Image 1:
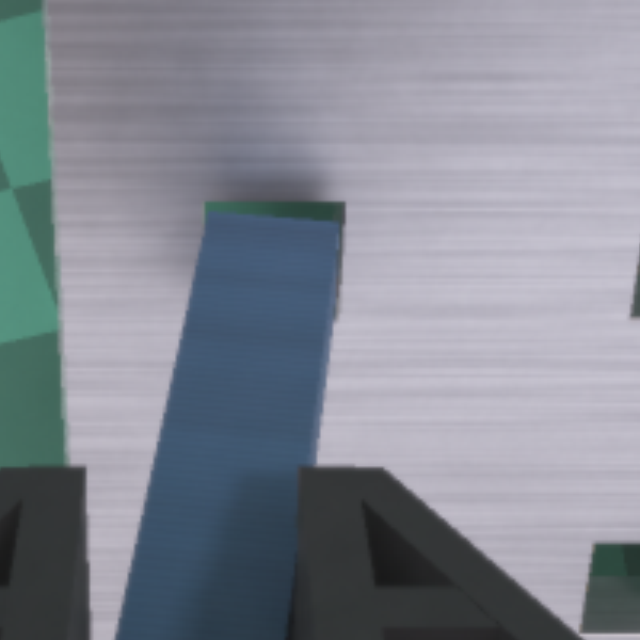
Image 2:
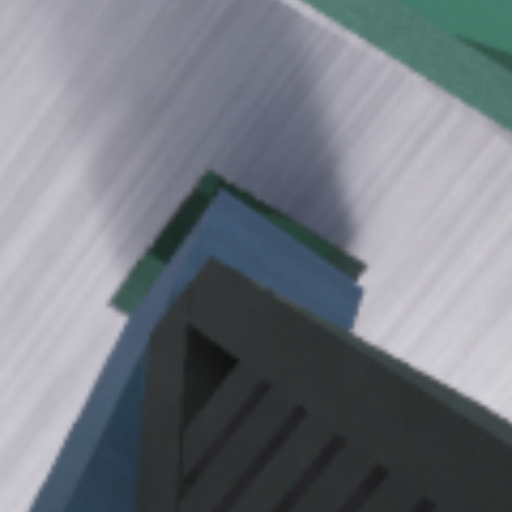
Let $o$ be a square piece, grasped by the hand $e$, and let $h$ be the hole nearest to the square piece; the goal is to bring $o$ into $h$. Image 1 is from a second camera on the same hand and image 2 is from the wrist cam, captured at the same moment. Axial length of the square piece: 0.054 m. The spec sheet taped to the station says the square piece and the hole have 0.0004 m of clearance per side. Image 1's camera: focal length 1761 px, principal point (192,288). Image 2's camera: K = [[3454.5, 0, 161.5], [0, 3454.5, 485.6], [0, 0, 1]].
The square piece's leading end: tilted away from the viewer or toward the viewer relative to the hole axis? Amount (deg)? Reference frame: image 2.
11.8° away

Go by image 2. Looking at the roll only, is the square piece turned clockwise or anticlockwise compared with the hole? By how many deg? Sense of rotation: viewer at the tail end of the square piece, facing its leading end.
0.0°

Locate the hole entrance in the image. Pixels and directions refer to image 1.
(271,262)

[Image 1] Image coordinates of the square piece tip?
(272,266)

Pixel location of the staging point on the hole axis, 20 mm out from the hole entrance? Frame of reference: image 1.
(283,426)

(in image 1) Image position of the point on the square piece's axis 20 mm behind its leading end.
(237,469)

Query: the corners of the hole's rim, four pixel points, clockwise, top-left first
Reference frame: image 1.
(203,202), (343,202), (337,319), (203,319)

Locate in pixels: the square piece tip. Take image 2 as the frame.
(244,306)

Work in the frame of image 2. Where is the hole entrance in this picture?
(236,285)

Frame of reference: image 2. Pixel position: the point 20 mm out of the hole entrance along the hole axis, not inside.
(206,486)

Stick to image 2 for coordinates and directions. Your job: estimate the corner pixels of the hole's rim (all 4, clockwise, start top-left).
(208,170), (365,266), (262,395), (108,304)

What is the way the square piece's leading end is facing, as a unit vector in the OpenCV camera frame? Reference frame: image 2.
[0.15, -0.36, 0.92]

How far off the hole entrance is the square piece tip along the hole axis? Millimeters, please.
1.6 mm

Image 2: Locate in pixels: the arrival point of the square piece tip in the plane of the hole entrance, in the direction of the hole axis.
(246,290)

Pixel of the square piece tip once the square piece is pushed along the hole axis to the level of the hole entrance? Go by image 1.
(271,254)
